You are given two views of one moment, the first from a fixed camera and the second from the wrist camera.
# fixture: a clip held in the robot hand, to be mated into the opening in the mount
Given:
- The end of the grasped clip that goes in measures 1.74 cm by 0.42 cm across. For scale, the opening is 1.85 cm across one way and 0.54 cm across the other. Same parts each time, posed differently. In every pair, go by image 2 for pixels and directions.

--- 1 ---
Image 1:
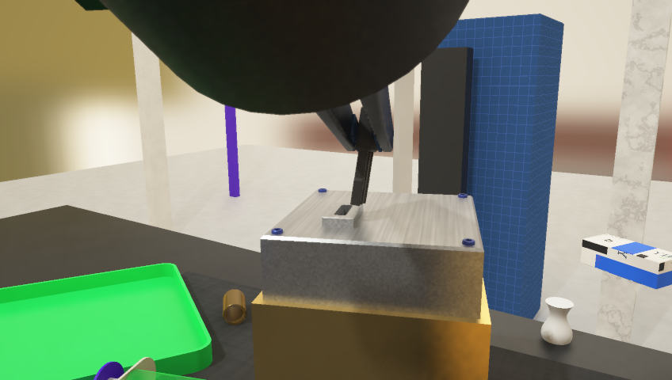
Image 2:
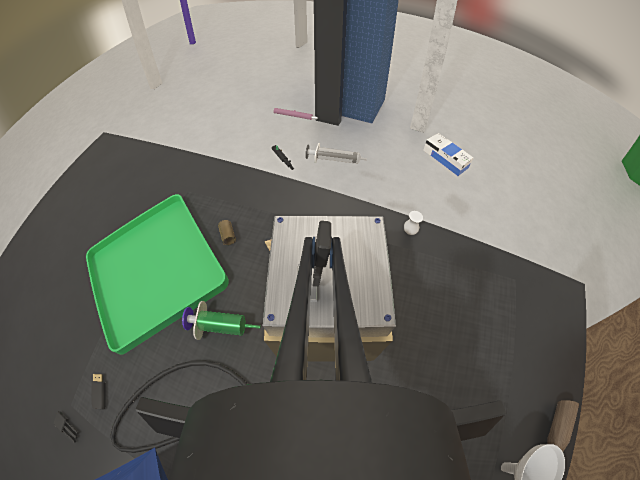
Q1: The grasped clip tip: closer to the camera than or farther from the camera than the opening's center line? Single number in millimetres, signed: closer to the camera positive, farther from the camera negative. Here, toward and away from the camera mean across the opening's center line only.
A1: -2
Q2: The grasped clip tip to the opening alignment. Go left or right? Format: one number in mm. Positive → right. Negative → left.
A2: -6
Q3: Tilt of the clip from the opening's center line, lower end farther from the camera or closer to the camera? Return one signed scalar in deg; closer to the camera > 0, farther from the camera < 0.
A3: 8.4
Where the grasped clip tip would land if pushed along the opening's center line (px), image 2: [316, 278]

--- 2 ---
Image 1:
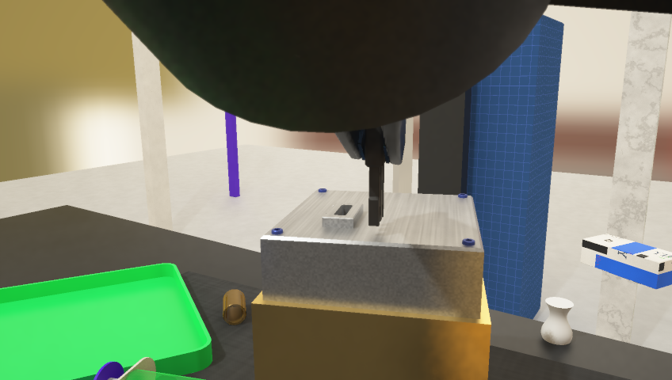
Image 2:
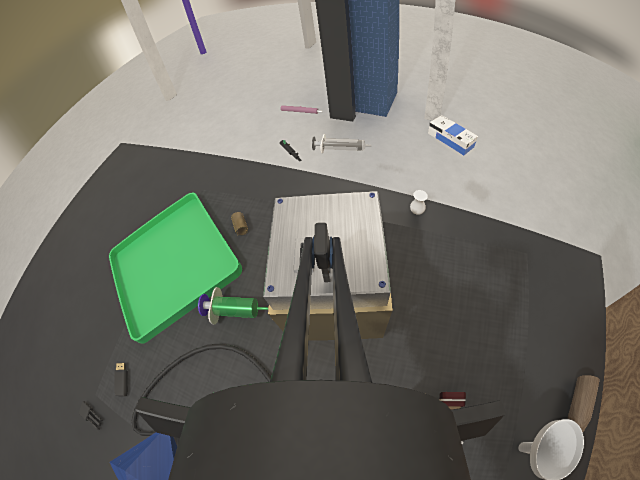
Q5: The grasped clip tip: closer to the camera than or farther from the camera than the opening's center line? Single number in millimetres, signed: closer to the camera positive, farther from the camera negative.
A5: 19
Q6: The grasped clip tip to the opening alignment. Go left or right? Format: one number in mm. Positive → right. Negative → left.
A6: -13
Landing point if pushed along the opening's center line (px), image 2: [327, 271]
